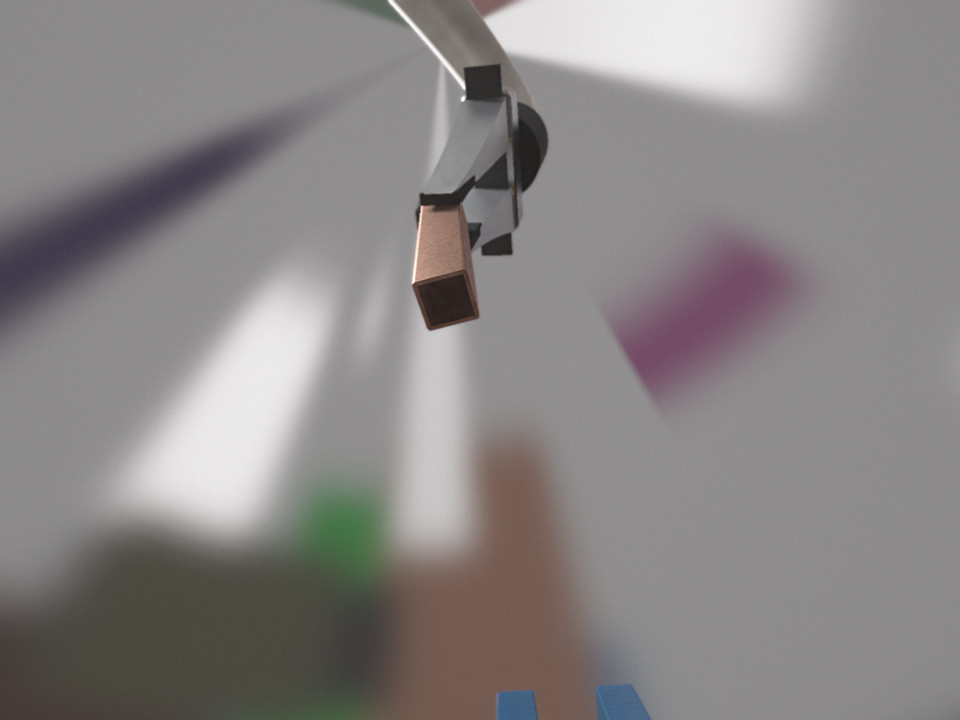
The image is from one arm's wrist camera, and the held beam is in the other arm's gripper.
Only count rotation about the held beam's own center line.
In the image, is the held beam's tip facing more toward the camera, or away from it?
Toward

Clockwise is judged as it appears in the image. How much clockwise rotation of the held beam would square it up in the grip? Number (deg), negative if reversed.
9
